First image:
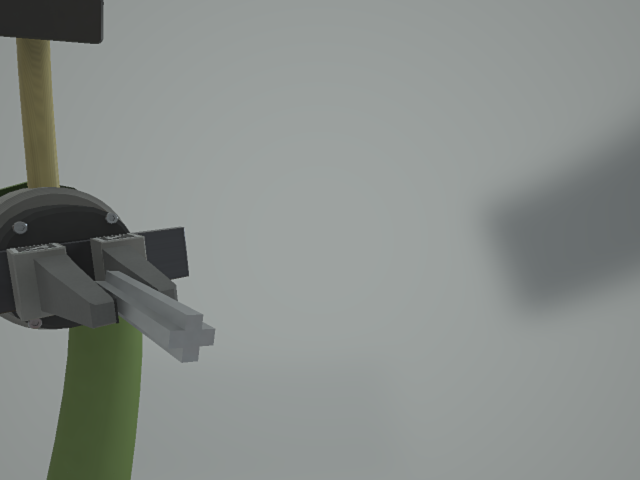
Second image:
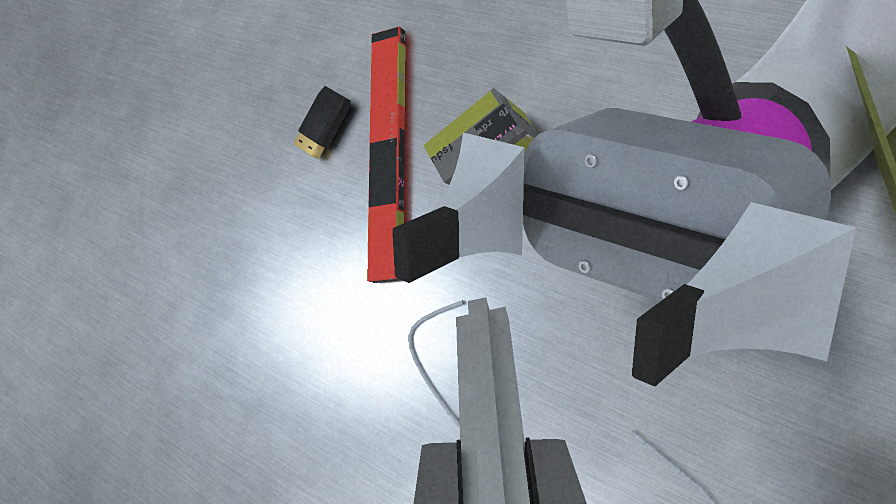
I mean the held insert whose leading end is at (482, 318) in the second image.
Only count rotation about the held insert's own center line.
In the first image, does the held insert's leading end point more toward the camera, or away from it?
toward
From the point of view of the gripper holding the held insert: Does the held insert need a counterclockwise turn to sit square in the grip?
no
